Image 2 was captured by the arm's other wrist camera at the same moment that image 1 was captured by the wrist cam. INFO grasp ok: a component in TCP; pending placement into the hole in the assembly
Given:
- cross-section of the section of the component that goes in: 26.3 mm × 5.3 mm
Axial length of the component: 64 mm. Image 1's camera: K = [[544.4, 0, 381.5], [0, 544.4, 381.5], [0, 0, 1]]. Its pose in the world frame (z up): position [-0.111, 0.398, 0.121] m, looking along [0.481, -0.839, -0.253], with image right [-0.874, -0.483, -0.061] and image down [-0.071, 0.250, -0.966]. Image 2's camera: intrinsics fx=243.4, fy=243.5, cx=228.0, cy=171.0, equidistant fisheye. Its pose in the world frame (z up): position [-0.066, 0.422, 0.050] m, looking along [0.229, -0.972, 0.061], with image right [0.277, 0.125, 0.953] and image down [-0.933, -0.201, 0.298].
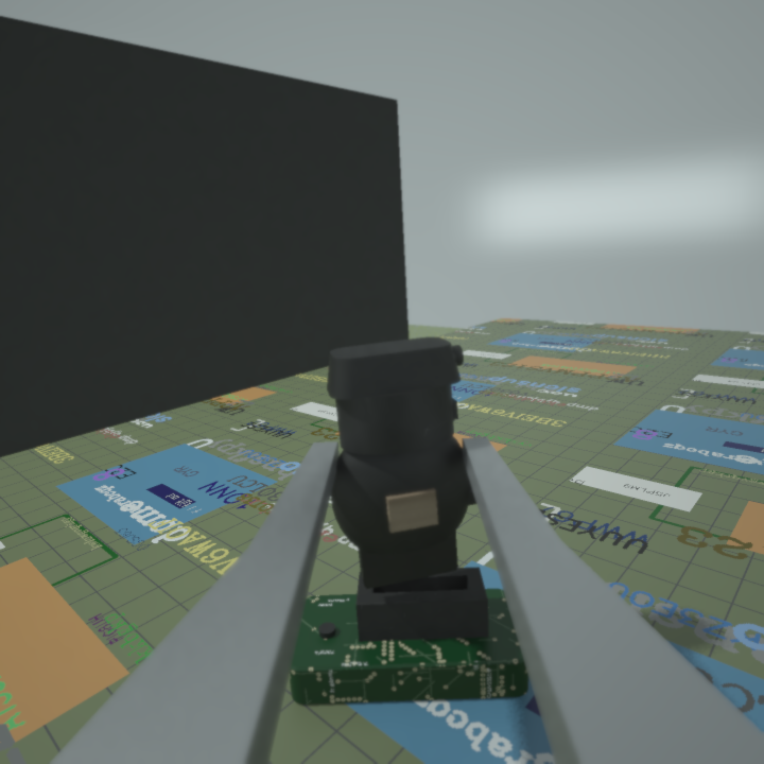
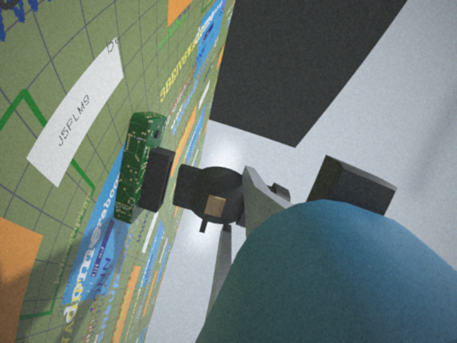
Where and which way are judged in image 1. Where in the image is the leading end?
(409, 574)
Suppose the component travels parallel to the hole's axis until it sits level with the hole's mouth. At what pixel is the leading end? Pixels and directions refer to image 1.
(411, 596)
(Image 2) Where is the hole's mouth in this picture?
(166, 182)
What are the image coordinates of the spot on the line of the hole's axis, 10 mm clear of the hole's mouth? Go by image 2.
(181, 187)
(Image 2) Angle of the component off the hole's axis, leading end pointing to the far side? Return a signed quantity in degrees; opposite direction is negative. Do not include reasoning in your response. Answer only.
0
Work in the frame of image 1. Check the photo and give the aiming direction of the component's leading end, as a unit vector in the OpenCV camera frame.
[0.09, 0.96, 0.25]
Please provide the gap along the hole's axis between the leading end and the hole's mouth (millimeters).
7.1
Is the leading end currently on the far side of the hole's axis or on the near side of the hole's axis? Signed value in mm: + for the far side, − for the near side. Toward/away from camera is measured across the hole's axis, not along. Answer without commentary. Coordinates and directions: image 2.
-6.3
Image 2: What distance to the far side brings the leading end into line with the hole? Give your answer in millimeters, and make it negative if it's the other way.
6.3
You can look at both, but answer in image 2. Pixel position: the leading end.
(176, 184)
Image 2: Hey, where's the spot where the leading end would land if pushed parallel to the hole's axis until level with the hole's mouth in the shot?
(164, 180)
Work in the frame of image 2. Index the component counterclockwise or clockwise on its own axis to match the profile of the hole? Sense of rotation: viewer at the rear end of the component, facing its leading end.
clockwise
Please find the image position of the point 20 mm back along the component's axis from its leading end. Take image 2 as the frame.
(209, 194)
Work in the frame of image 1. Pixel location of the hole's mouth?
(420, 584)
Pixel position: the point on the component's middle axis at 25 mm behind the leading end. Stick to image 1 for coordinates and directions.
(402, 491)
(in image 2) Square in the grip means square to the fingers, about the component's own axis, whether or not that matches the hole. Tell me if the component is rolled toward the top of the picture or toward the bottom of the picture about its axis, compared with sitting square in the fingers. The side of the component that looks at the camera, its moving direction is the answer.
down
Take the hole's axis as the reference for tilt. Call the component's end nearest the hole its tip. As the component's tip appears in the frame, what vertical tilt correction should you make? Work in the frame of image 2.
Tip tilted up
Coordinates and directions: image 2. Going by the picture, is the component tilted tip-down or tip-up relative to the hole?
tip-down
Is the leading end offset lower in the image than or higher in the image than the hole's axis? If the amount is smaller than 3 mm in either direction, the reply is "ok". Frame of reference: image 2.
ok
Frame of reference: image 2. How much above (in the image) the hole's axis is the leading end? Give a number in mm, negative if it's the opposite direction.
0.6
